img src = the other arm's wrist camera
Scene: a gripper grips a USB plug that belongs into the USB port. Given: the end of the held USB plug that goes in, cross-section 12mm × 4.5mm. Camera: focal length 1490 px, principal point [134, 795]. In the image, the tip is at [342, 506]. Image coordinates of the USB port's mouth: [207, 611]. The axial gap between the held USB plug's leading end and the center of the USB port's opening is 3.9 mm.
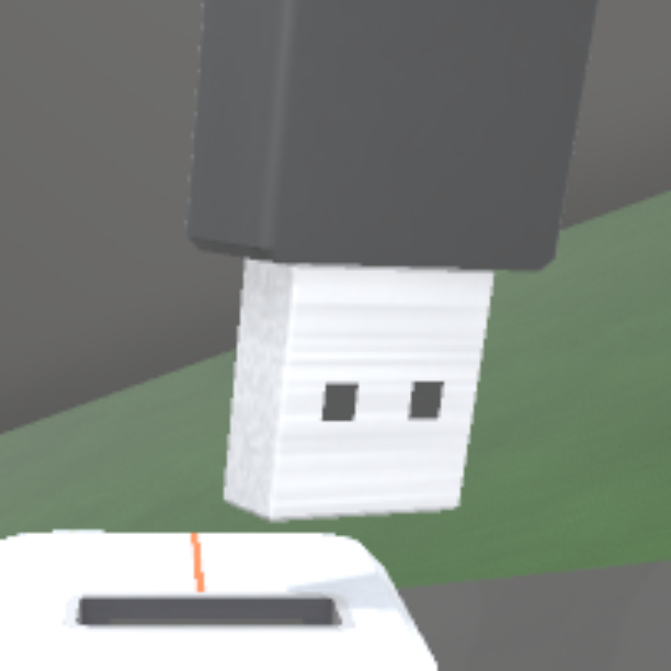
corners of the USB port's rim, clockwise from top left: [80, 596], [332, 597], [344, 627], [75, 626]
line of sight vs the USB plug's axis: 78°
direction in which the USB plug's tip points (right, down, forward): [-0.07, 0.91, 0.40]
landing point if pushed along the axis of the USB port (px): [337, 579]
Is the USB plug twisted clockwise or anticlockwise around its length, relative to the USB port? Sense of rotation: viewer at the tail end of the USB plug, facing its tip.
anticlockwise
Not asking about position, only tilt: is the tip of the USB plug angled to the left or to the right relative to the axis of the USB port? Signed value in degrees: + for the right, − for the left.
-4
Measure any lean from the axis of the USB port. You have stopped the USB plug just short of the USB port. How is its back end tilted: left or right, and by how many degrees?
Right, 4°
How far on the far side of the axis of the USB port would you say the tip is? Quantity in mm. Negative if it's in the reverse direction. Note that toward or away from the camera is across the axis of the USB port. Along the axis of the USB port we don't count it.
7
